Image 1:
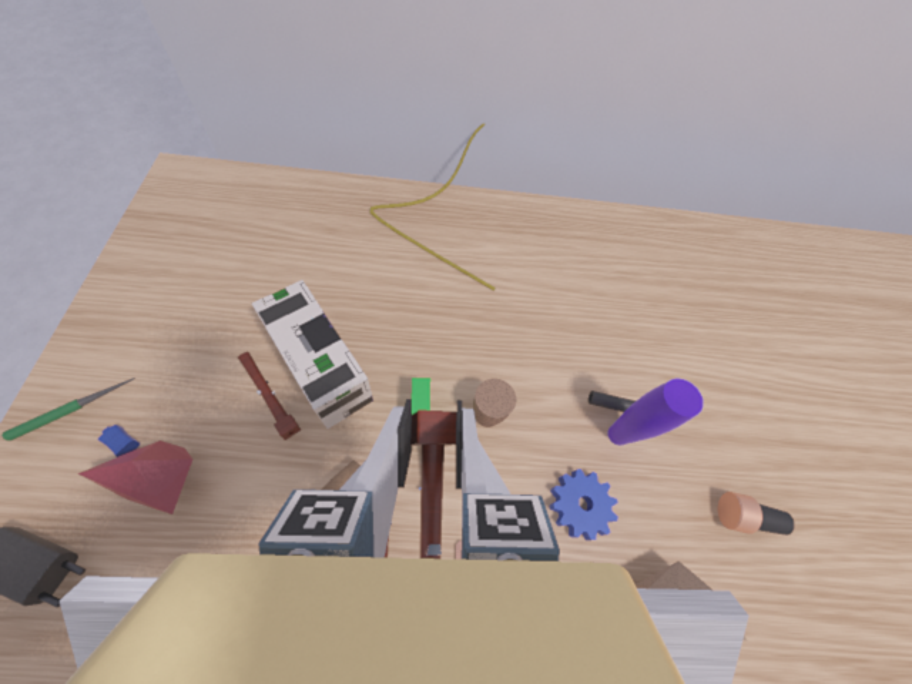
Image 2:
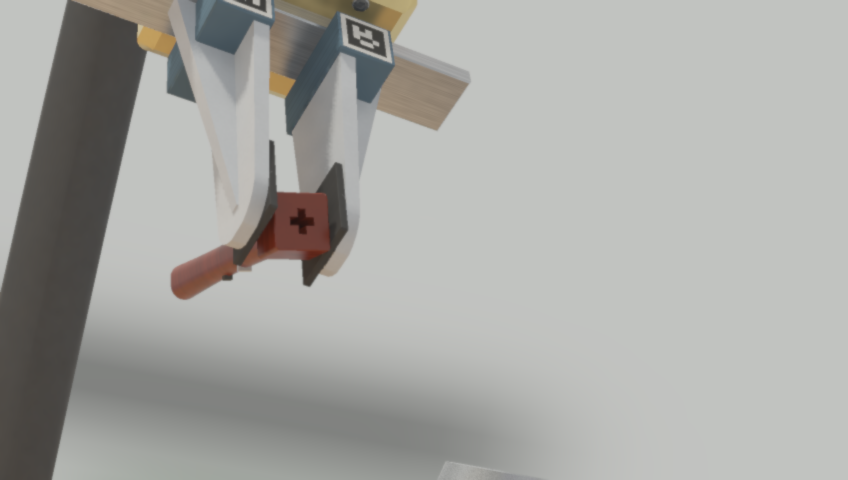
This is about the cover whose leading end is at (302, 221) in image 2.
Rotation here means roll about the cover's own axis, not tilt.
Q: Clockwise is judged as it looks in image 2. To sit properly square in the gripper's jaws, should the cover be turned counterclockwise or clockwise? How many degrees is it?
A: 16° clockwise
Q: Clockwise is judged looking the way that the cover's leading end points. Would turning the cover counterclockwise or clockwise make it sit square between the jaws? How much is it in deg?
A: 16° counterclockwise
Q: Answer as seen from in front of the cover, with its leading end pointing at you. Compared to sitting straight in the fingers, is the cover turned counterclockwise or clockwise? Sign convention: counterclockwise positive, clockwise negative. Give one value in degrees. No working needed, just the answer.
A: 16
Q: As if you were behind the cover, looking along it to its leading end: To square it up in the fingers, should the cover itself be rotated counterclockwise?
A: yes
